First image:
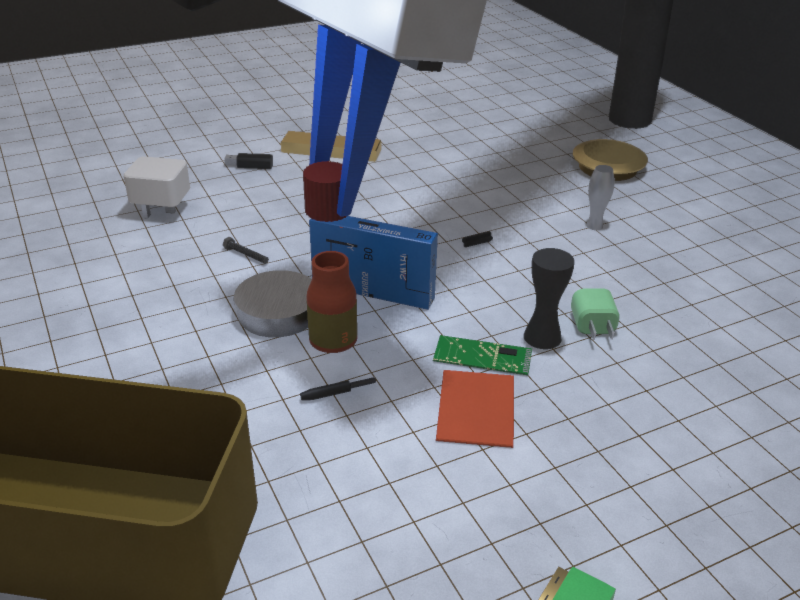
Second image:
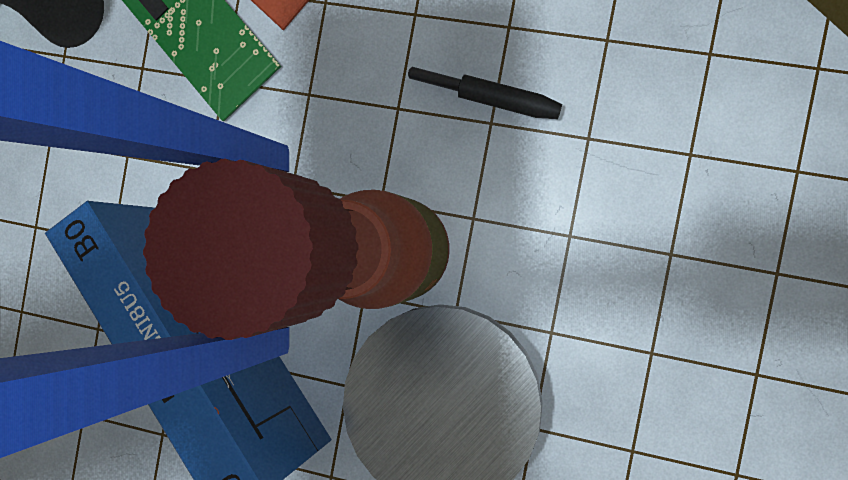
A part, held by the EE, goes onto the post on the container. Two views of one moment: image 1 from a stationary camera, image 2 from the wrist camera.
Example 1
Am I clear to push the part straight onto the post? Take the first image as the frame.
Yes. It's lined up and straight, so slide it straight on.
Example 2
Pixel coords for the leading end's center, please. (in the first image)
(328, 210)
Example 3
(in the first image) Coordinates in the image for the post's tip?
(330, 260)
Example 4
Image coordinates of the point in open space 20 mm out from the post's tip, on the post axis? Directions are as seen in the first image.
(329, 234)
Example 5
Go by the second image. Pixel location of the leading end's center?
(286, 249)
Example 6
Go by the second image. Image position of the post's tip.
(341, 249)
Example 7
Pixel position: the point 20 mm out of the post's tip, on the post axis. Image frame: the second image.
(316, 249)
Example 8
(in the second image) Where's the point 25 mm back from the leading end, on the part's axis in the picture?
(232, 249)
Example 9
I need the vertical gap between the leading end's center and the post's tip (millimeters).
38 mm
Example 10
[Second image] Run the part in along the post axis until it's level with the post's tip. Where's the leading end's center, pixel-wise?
(341, 249)
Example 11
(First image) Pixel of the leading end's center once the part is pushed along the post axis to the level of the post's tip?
(330, 260)
